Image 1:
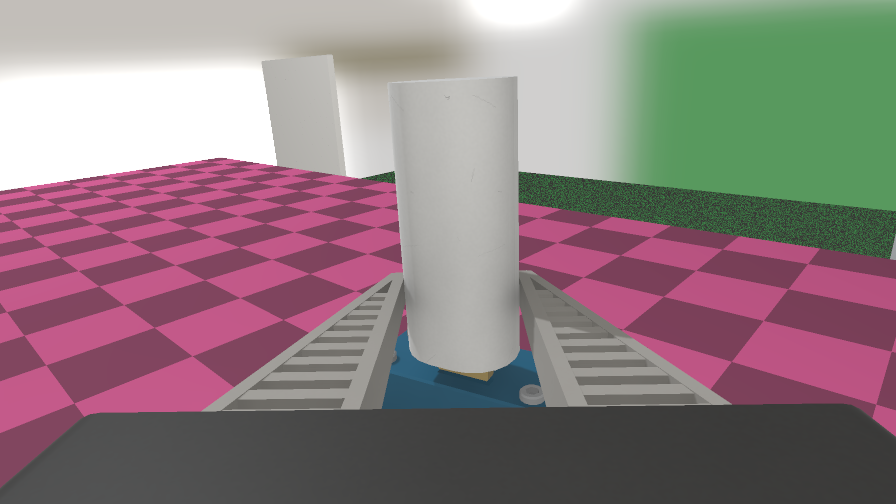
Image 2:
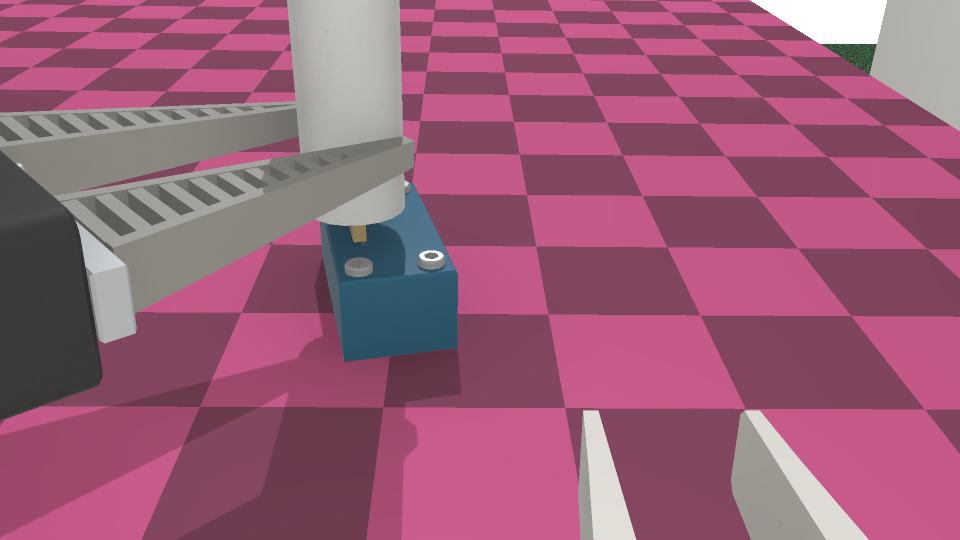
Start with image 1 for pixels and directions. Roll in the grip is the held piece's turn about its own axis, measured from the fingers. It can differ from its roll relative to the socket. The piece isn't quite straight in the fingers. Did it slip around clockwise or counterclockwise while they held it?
It slipped around clockwise, 29 degrees.
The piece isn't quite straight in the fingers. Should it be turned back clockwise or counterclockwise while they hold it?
It should be turned back counterclockwise, 29 degrees.
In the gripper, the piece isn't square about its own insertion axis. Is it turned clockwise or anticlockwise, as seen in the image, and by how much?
clockwise, 29°
